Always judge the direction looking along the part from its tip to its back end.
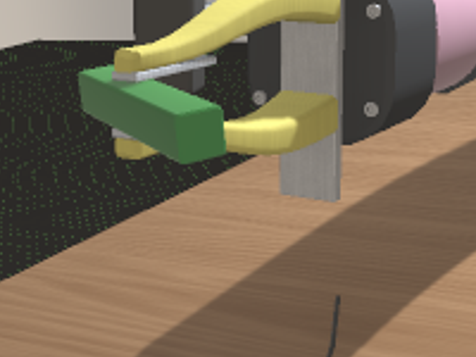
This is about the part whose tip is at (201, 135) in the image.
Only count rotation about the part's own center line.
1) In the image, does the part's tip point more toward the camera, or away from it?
toward

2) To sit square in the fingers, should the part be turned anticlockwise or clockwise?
clockwise
